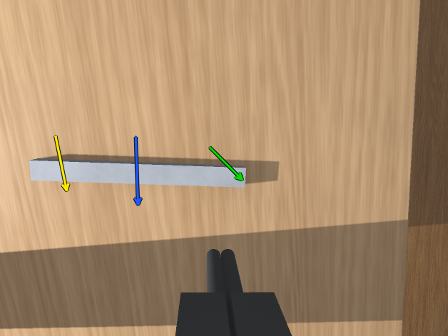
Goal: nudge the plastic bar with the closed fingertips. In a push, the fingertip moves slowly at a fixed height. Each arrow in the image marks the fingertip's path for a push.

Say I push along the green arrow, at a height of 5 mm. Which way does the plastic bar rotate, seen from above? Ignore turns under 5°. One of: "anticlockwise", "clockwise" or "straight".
clockwise
